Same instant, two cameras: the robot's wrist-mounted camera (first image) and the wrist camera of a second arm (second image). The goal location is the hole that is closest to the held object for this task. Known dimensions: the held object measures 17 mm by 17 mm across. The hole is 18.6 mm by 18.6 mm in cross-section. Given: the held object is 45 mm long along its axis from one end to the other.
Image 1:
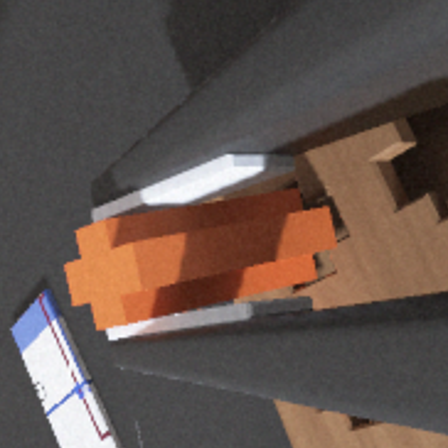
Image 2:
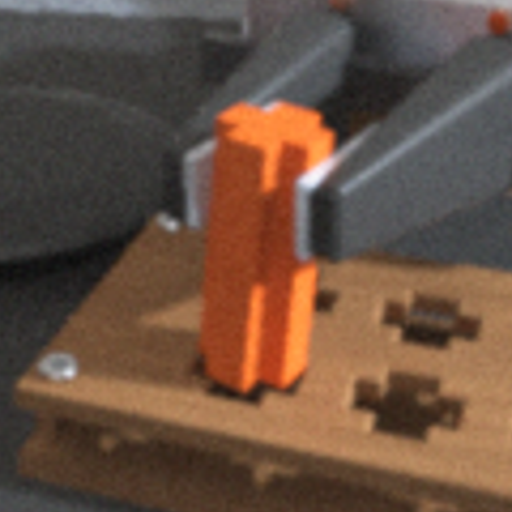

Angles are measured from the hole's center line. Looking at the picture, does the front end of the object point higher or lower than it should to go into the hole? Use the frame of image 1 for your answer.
higher
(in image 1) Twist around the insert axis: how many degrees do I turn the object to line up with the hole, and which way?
14.8°, counterclockwise
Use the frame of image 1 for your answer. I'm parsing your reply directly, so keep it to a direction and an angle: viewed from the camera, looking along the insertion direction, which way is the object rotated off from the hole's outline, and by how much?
clockwise 14.8°
